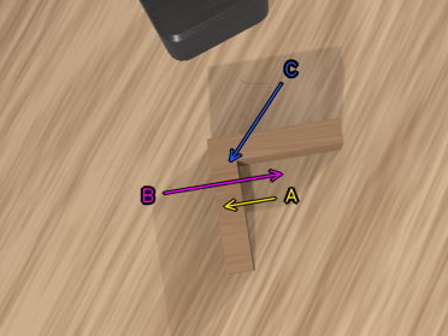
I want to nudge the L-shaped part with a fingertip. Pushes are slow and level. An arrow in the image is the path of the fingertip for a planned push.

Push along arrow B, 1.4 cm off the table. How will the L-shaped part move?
It slides along with almost no turn.
